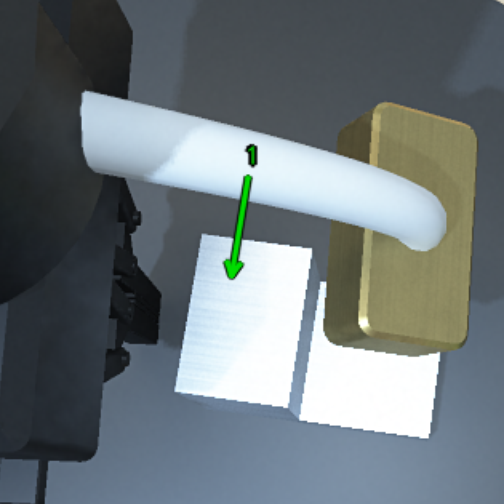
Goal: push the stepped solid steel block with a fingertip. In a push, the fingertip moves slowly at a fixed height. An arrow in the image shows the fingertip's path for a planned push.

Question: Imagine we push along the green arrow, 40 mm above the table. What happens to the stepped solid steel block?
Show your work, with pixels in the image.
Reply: The push goes from (248, 177) to (231, 275).
In the image, it goes mostly down.
The center of mass is at (280, 340). Projected to the push's height, it's at (276, 332).
The push's line passes left of the center of mass.
Pushing down, left of the center of mass, turns it counterclockwise.
Answer: It slides, and turns counterclockwise by about 15° (seen from above).
